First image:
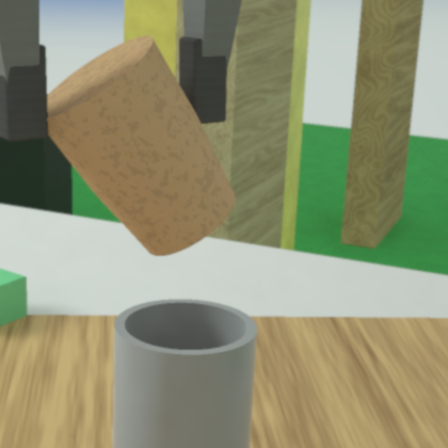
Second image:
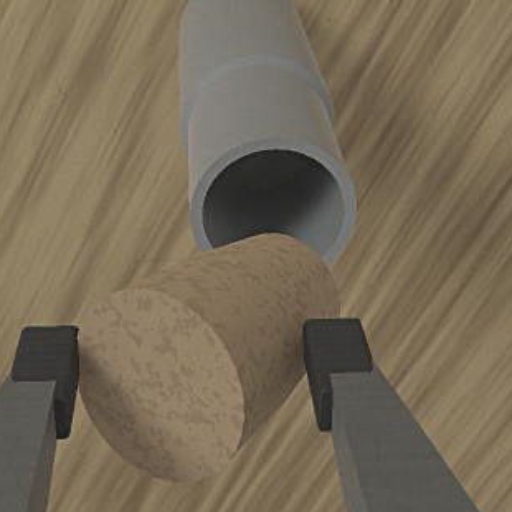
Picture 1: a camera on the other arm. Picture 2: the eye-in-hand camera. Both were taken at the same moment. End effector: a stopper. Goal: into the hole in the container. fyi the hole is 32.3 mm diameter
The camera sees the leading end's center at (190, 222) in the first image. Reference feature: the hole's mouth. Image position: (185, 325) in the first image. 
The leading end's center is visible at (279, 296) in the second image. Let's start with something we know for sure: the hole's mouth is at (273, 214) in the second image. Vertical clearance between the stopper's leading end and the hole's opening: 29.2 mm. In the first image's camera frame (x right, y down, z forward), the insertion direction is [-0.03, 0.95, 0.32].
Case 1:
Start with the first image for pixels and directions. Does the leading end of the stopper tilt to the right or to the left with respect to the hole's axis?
right
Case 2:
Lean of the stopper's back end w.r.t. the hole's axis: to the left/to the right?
left
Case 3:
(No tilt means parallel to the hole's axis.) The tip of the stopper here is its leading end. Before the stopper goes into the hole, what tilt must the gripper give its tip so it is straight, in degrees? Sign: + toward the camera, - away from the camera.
+10°
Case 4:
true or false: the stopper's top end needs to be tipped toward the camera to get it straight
false
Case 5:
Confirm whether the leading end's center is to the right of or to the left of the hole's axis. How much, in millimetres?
0 mm
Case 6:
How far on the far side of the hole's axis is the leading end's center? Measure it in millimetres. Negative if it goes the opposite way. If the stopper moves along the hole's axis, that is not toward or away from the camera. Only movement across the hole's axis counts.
-3
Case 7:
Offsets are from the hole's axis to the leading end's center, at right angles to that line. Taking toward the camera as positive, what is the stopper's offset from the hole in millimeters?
3 mm
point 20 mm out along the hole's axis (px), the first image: (188, 253)
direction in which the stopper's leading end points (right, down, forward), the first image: [0.52, 0.76, 0.40]
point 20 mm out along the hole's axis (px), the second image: (282, 260)
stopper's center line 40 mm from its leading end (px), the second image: (169, 375)
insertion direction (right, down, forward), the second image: [-0.03, -0.41, 0.91]
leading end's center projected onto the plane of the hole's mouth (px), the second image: (267, 224)
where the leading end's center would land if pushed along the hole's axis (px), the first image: (187, 329)
